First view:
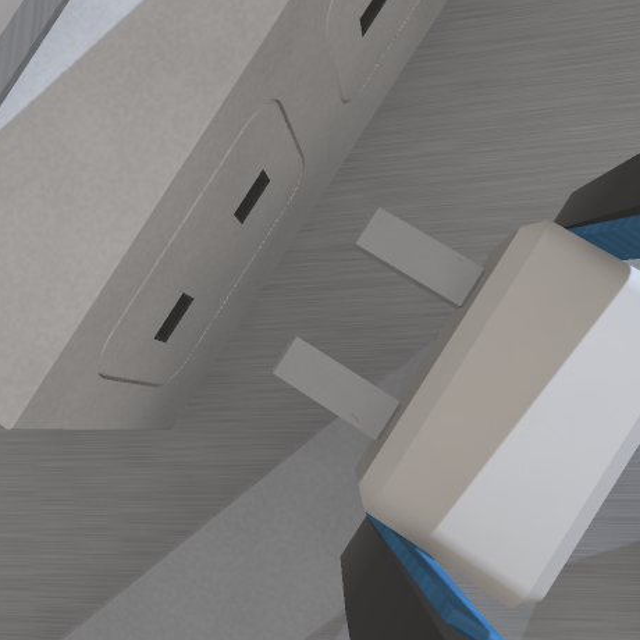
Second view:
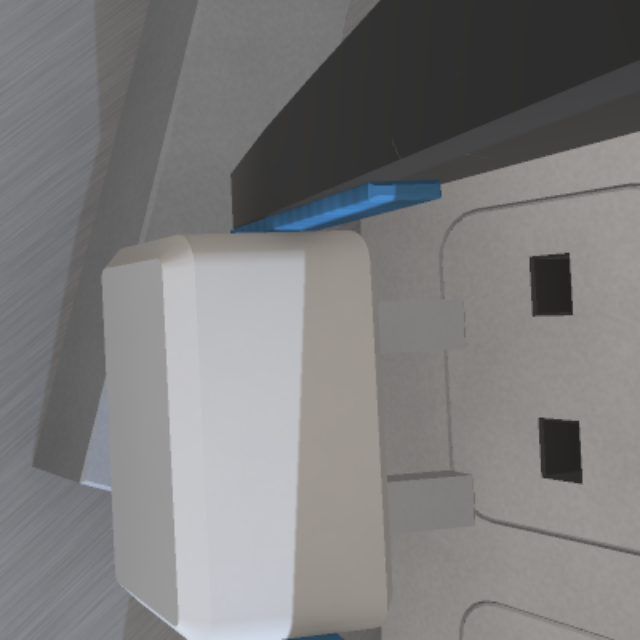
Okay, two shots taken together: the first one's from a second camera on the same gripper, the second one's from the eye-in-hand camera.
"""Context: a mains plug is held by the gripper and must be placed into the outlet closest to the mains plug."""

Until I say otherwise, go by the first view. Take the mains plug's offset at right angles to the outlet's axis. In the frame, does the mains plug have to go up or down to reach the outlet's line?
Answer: It has to go down in the frame.
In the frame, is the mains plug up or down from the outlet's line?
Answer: It's up from the line in the frame.
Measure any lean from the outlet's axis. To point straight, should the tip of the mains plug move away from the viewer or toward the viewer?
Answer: away
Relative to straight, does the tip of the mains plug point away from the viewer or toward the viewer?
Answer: toward
